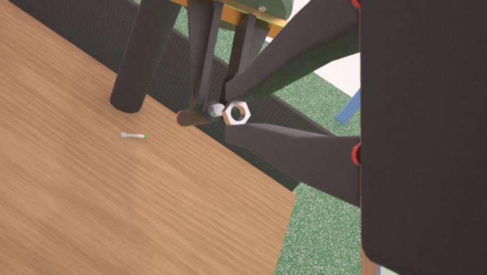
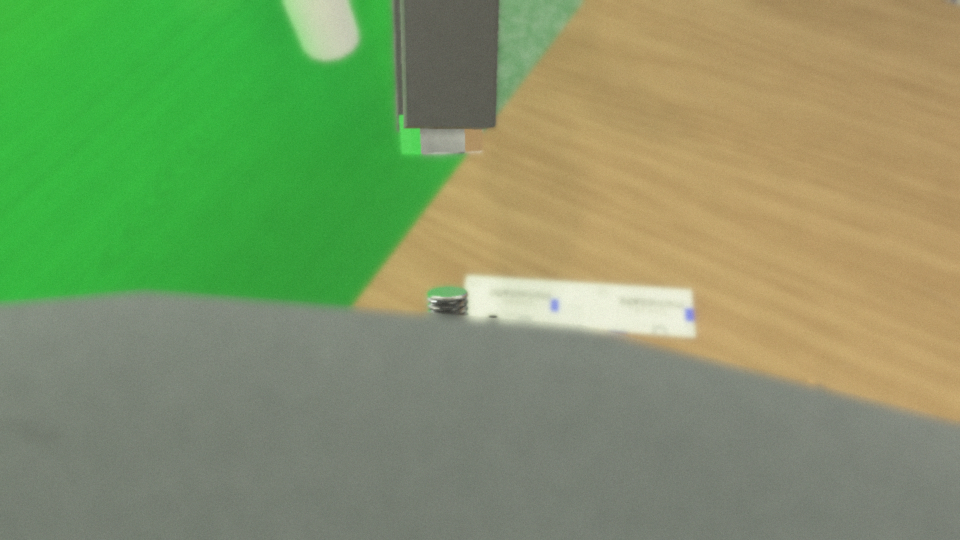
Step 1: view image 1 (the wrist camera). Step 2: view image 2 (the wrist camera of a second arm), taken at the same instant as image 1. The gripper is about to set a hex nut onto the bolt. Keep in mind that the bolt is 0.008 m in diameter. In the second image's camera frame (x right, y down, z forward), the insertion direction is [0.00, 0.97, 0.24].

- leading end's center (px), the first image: [233, 113]
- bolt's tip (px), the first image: [219, 109]
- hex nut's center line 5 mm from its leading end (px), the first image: [236, 113]
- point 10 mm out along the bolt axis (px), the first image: [224, 108]
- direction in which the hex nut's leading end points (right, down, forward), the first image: [-0.41, 0.00, 0.91]
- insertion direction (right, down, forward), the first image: [-0.39, 0.00, 0.92]
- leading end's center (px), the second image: [442, 153]
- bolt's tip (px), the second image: [447, 291]
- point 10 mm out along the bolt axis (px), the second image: [446, 237]
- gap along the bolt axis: 25 mm
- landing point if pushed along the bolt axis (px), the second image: [444, 285]
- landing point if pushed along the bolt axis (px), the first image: [219, 116]
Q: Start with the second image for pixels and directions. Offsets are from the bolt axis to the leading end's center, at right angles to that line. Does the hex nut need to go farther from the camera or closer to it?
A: Closer to the camera, by 4 mm.
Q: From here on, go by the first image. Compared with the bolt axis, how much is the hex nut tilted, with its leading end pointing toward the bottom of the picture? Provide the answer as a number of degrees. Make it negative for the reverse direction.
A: 0
